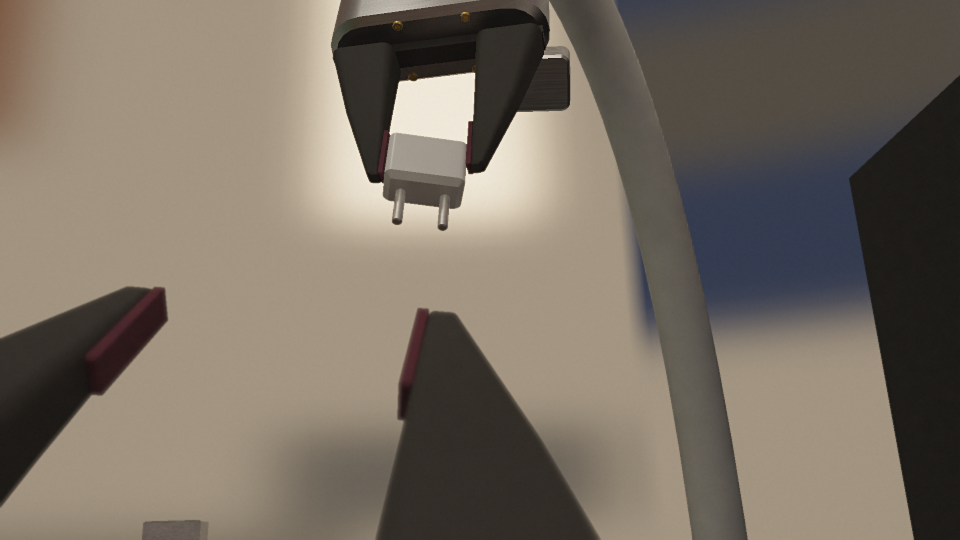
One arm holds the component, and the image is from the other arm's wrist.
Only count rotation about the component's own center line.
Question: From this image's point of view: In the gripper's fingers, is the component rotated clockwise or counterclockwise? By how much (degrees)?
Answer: Clockwise, 18.8°
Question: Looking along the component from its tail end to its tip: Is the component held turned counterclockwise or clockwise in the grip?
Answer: Counterclockwise
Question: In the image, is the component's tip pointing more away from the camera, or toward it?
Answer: Toward
